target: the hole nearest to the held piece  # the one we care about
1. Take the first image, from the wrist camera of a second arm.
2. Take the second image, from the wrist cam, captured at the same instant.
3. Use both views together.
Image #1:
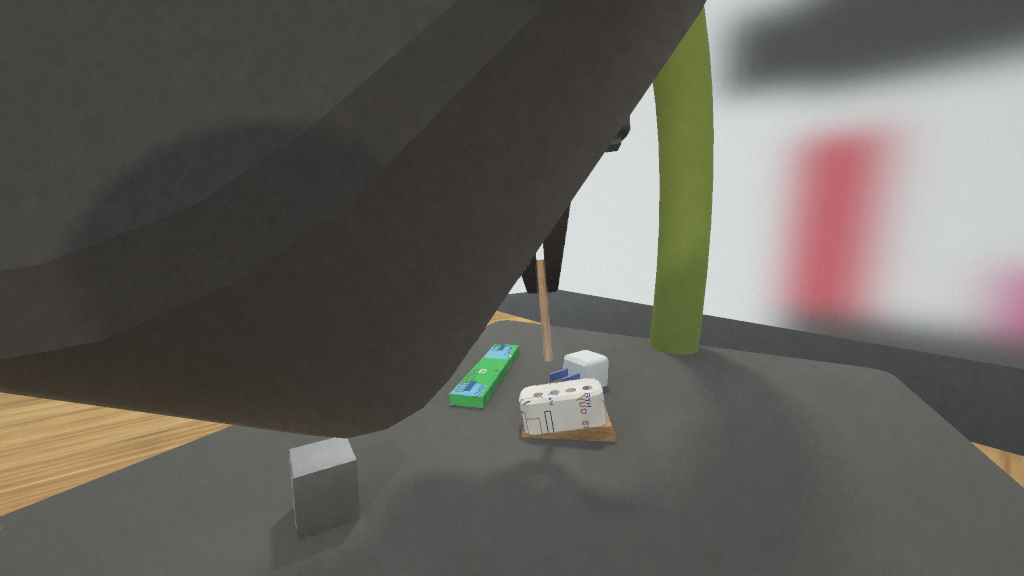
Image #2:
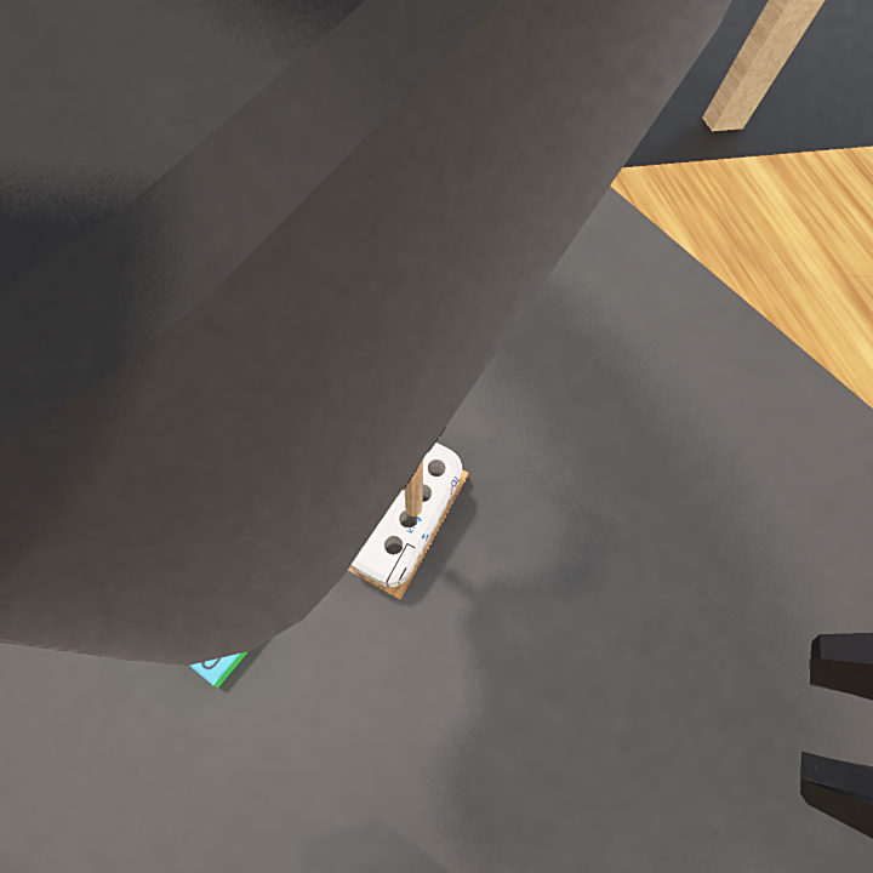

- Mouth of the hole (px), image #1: (554, 392)

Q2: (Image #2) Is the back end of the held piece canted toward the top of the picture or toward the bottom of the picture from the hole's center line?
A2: Up
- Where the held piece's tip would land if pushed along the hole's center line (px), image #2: (413, 521)
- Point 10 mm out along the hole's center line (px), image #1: (551, 377)
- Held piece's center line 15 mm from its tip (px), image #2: (413, 492)
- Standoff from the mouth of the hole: 21.6 mm
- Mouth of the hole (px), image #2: (408, 518)
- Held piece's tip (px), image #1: (548, 360)
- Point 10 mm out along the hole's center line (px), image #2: (408, 512)
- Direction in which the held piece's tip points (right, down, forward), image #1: [0.09, 0.99, 0.07]
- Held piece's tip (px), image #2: (413, 508)

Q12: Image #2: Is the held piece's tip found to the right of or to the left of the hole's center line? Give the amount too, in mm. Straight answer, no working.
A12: 1.6 mm right

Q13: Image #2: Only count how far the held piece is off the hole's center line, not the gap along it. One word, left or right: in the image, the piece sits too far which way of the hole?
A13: right
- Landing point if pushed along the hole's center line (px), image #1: (554, 393)
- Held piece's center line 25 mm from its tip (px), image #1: (545, 319)
